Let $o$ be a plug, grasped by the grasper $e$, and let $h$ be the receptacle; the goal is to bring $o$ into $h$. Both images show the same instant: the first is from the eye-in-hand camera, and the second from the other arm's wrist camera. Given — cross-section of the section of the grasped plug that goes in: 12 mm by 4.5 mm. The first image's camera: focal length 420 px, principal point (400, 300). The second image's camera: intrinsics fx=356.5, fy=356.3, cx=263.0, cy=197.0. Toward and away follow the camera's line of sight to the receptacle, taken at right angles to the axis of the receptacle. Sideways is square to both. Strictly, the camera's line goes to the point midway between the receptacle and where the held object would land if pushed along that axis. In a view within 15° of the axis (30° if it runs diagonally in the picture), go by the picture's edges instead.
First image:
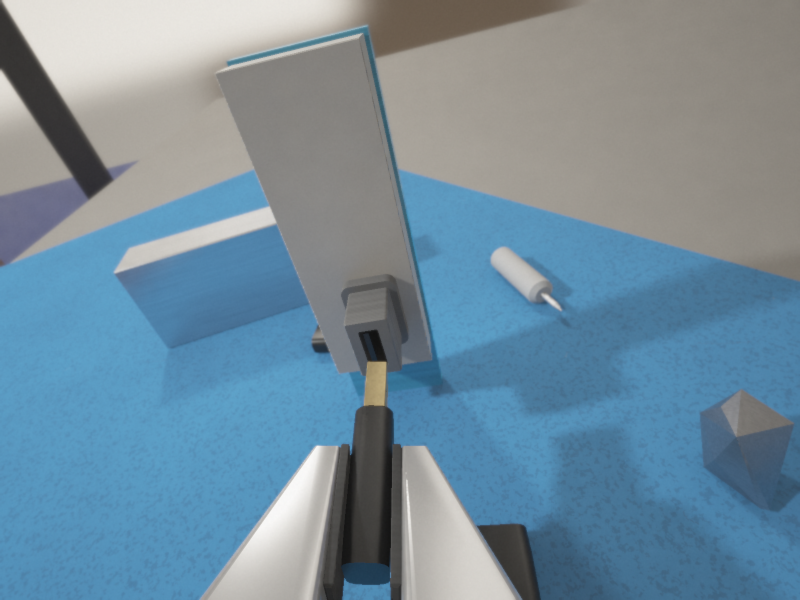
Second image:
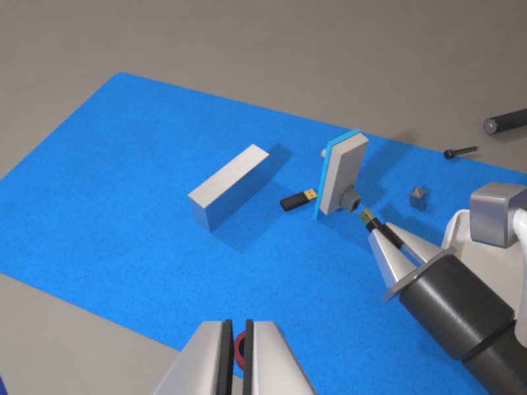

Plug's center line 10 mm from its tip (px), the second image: (369, 220)
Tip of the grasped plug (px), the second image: (362, 211)
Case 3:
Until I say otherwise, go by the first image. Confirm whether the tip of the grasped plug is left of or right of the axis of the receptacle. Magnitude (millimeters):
Right, 1.5 mm
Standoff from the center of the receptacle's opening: 8.4 mm
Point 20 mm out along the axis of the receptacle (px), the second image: (370, 220)
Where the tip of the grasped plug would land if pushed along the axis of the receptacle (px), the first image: (379, 352)
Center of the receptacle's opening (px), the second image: (355, 205)
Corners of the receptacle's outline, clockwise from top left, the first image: (357, 332), (377, 329), (388, 365), (370, 368)
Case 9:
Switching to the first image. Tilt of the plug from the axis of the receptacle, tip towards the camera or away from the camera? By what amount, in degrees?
Towards, 8°
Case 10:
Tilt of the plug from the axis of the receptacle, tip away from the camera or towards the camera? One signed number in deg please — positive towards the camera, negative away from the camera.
8
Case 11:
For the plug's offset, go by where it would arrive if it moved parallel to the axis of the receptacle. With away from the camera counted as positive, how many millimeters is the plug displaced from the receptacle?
0.8 mm
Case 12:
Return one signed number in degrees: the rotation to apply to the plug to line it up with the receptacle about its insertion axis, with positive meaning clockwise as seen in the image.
-12
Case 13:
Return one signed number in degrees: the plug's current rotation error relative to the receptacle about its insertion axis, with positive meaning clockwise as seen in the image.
12
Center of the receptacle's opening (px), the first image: (373, 349)
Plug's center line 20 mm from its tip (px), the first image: (373, 457)
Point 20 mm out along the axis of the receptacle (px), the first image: (368, 413)
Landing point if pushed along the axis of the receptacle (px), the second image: (356, 205)
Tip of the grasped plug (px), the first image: (378, 376)
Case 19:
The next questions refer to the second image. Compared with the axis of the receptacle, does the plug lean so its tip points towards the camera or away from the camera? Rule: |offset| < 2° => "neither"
Towards
